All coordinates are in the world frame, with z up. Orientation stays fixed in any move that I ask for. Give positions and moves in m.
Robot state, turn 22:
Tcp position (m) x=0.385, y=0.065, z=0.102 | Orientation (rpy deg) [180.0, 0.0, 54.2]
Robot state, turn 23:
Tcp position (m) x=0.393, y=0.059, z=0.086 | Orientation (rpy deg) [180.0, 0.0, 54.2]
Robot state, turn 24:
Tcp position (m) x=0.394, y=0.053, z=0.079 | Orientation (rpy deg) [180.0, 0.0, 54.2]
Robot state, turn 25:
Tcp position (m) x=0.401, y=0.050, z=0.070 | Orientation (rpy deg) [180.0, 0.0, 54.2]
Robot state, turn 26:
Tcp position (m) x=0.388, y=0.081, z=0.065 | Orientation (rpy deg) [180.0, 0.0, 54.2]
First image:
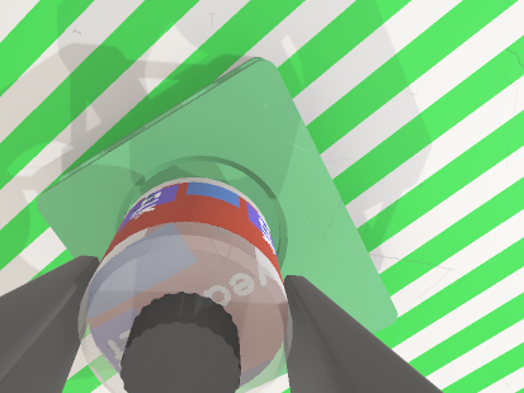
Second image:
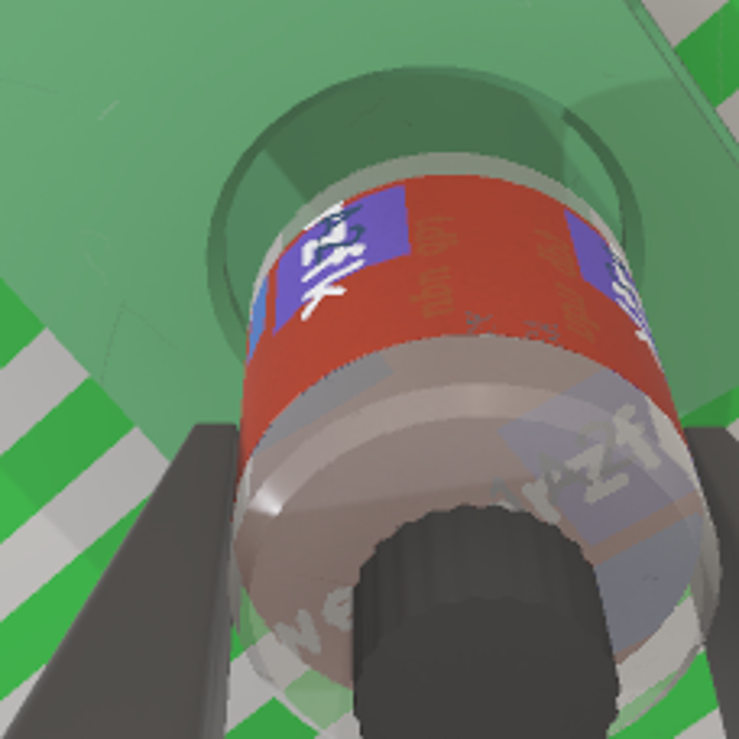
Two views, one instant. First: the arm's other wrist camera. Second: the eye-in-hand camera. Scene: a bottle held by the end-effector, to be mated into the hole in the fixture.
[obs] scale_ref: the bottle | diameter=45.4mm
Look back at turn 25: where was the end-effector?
x=0.401, y=0.050, z=0.070
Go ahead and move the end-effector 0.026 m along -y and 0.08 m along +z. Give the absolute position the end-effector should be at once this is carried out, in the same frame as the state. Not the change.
x=0.388, y=0.055, z=0.145
